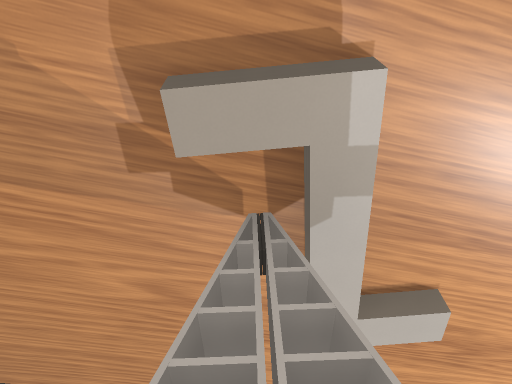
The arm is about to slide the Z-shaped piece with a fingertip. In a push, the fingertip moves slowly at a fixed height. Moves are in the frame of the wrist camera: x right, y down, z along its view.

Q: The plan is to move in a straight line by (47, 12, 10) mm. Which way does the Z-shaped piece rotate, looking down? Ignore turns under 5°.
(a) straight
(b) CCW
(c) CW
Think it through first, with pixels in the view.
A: The push goes from (260, 225) to (368, 250).
In the view, it goes mostly right.
The center of mass is at (334, 237). Projected to the push's height, it's at (335, 241).
The push's line passes through the center of mass.
Pushing right, through the center of mass, slides it with almost no turn.
Answer: a

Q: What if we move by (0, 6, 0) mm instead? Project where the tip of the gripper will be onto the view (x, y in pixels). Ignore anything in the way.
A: (260, 241)

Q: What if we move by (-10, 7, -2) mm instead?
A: (234, 244)
